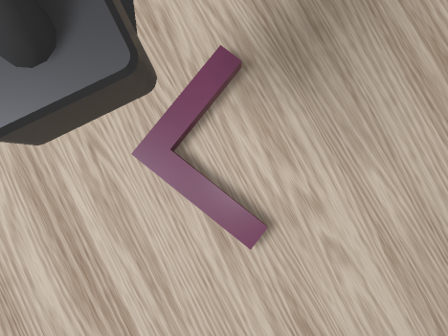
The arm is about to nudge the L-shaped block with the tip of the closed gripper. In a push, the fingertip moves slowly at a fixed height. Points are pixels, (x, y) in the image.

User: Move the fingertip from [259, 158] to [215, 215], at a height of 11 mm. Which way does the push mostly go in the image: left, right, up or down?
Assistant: down

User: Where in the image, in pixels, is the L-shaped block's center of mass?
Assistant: [198, 150]

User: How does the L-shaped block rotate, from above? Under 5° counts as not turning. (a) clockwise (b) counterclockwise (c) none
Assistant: a
